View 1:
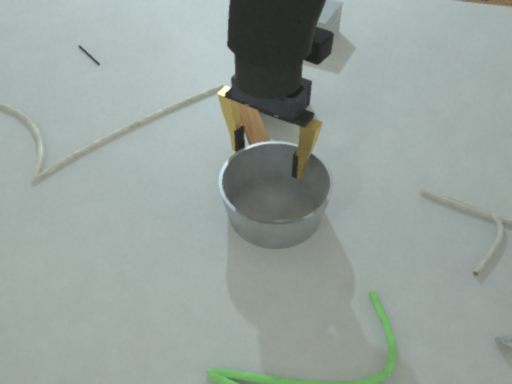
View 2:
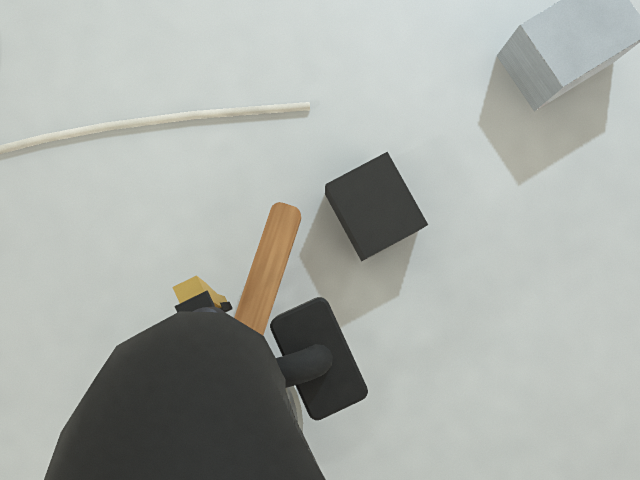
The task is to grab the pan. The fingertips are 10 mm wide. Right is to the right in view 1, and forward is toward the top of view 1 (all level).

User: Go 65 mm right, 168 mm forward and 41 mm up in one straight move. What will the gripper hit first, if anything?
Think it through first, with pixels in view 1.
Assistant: Path of the gripper's tip: (267, 162) to (314, 50)
Height above the table: 31 mm to 72 mm
After 10 mm, a finger hits the pan at (247, 132).
Answer: The pan
